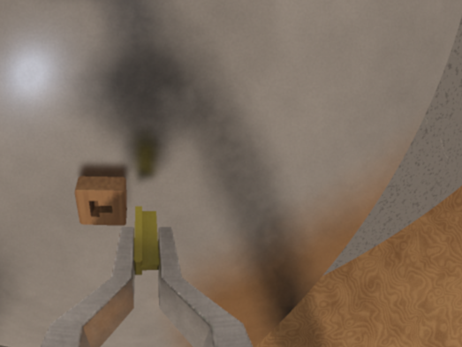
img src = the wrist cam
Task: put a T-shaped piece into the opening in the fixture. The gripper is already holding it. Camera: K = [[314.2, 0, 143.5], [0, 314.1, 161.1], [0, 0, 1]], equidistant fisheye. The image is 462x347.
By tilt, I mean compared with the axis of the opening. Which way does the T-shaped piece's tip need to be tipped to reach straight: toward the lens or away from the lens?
Toward the lens, by 4°.
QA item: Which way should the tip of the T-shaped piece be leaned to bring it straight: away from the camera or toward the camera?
The tip should be leaned 4° toward the camera.
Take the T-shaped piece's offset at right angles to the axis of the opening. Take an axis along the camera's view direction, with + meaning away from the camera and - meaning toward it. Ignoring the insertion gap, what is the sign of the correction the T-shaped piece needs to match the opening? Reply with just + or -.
+
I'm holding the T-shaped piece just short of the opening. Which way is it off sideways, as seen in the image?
Right.
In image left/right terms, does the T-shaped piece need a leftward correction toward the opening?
Yes
